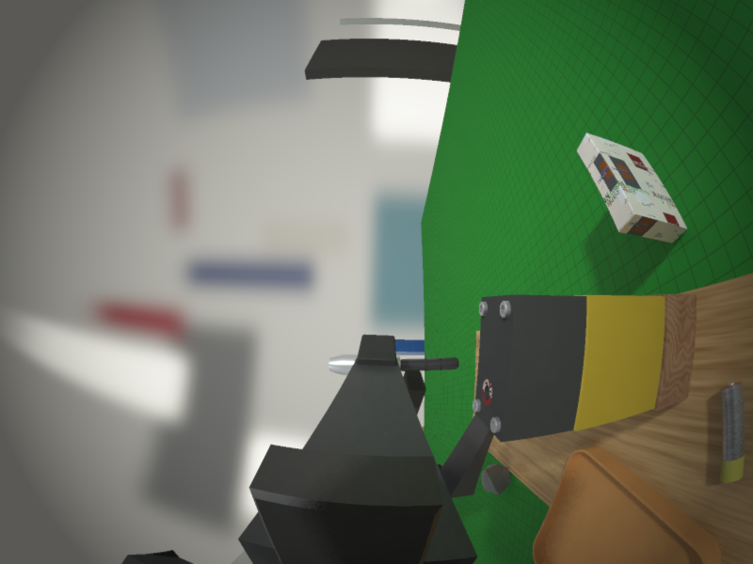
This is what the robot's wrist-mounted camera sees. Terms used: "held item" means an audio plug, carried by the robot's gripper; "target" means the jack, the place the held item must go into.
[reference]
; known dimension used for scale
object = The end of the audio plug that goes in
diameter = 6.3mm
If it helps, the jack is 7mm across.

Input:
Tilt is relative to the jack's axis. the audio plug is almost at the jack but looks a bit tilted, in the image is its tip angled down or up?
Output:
its tip is angled up.

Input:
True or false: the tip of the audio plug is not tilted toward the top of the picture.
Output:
False

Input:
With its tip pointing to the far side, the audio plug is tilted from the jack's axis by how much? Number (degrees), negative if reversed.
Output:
-1

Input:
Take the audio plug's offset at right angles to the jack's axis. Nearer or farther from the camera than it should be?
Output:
farther

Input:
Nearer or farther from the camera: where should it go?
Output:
nearer

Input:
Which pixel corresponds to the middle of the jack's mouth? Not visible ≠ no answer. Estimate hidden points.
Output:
[487, 392]

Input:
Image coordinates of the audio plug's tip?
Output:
[457, 363]

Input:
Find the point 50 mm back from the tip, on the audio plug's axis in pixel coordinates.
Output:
[360, 365]

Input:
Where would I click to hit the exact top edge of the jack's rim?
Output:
[487, 384]

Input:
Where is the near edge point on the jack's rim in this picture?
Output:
[489, 392]

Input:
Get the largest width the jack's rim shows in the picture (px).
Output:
15 px

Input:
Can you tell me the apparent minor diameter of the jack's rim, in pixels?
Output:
6 px

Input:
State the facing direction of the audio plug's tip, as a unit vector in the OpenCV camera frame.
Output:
[1.00, 0.00, -0.02]

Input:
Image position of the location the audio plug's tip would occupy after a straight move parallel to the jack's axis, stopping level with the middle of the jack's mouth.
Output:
[472, 363]

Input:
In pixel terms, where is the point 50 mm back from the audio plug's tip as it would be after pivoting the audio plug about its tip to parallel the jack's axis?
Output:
[360, 361]
